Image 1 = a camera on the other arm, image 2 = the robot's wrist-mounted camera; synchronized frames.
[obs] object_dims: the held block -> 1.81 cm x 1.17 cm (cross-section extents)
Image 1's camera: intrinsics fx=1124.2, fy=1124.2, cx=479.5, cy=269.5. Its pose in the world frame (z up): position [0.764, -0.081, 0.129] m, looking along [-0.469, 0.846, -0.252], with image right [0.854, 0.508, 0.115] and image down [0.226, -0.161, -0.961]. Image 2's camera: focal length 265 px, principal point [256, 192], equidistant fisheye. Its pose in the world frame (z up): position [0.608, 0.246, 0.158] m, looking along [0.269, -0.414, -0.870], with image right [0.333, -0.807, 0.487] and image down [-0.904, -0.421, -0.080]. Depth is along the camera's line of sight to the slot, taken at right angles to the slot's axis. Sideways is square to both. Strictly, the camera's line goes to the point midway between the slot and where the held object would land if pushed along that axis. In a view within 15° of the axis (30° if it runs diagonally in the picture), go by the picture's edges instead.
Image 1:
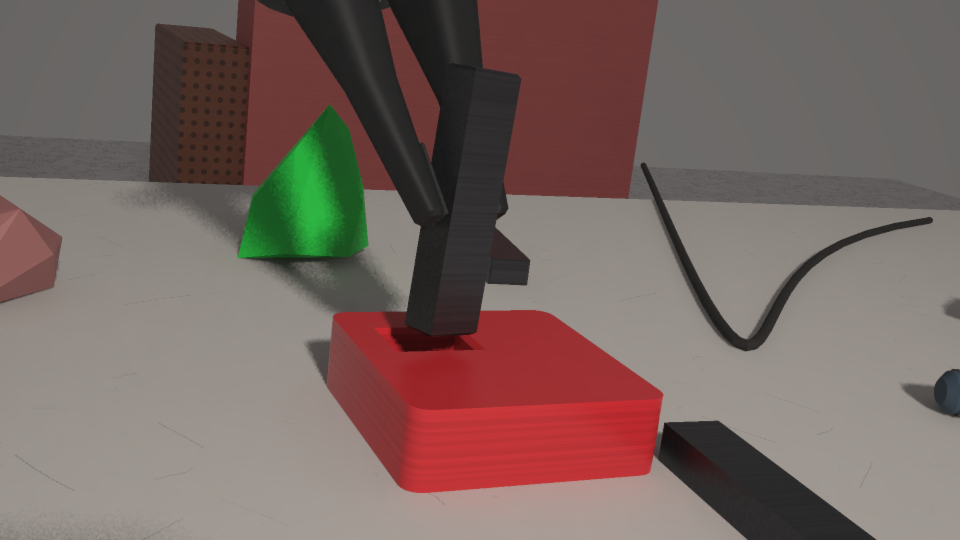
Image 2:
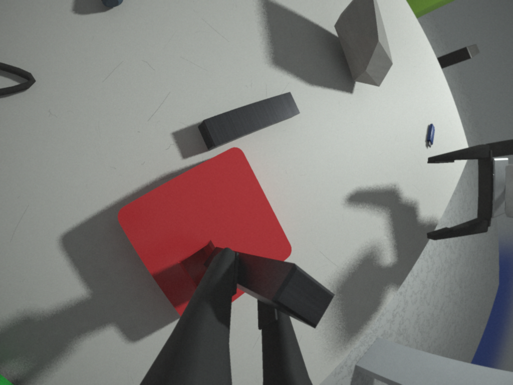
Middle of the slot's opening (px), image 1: [429, 338]
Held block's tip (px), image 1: [440, 331]
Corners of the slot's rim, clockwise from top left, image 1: [381, 329], [456, 328], [478, 347], [400, 349]
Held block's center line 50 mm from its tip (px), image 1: [469, 161]
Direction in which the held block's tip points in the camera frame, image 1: [-0.17, 0.97, 0.18]
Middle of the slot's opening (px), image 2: [207, 271]
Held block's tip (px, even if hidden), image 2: [222, 265]
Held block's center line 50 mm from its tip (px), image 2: [264, 282]
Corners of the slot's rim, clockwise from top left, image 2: [181, 262], [209, 244], [231, 279], [205, 298]
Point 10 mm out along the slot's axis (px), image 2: [214, 275]
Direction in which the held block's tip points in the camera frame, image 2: [-0.42, 0.13, 0.90]
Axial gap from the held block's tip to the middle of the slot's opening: 5.0 mm
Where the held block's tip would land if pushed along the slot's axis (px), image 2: [219, 263]
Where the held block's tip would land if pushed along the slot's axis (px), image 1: [438, 347]
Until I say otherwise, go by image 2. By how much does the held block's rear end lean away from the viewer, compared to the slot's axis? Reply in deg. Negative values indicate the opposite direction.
-5.2
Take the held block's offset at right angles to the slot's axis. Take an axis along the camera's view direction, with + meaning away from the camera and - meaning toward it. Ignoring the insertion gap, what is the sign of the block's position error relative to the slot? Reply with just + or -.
+
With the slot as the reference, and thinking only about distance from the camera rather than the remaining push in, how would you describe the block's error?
Further from the camera than the target
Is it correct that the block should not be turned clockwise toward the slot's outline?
No
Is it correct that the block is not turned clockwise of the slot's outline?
Yes
